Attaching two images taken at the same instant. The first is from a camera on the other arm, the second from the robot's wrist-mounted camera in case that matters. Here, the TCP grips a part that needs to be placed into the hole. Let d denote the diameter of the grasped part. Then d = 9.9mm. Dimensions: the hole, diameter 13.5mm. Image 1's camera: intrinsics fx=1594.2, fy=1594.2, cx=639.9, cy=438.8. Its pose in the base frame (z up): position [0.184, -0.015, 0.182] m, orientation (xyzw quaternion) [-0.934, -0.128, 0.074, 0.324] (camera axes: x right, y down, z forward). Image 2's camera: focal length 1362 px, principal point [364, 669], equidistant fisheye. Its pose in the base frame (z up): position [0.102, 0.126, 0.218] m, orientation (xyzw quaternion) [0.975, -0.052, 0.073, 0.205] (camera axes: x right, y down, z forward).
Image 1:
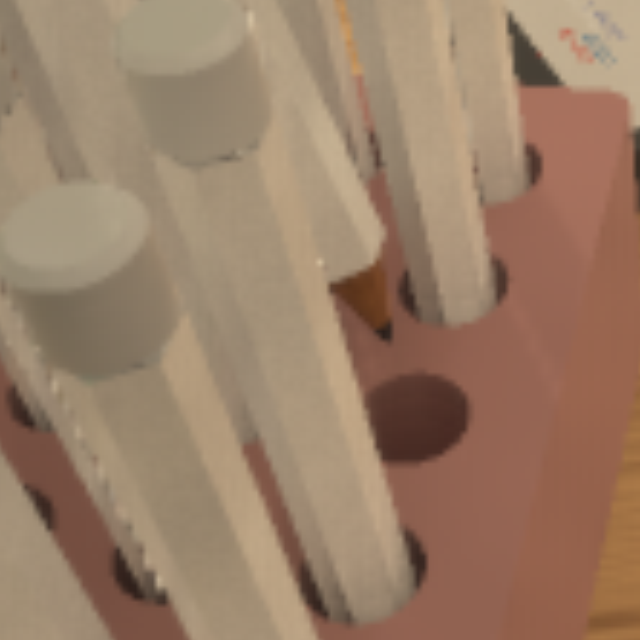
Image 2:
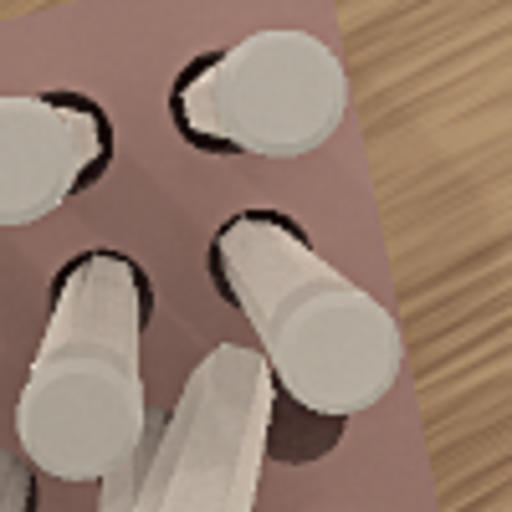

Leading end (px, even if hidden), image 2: [242, 353]
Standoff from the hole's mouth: 1.4 mm
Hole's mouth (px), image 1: [411, 417]
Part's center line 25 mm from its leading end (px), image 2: [226, 404]
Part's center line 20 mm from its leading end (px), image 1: [327, 216]
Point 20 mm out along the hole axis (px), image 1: [379, 294]
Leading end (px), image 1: [389, 340]
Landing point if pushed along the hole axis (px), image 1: [391, 348]

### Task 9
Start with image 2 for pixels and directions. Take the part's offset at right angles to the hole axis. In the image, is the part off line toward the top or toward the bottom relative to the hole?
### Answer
Toward the top

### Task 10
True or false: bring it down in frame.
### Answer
True

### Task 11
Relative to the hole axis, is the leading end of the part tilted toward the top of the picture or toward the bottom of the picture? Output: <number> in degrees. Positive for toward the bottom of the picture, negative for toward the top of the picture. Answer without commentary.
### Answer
-3
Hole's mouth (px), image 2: [296, 415]

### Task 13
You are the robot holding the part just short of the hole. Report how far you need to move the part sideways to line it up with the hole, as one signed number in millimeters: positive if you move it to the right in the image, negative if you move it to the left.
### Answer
+6.9 mm

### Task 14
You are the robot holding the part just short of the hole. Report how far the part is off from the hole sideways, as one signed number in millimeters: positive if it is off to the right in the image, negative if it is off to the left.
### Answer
-6.9 mm
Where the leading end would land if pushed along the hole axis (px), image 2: [241, 351]
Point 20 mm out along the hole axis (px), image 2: [316, 452]

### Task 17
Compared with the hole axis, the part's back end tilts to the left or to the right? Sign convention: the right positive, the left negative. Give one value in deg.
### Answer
-9

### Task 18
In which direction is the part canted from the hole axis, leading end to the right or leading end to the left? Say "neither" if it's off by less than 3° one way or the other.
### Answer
Right
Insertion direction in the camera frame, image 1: [0.05, 0.62, 0.78]
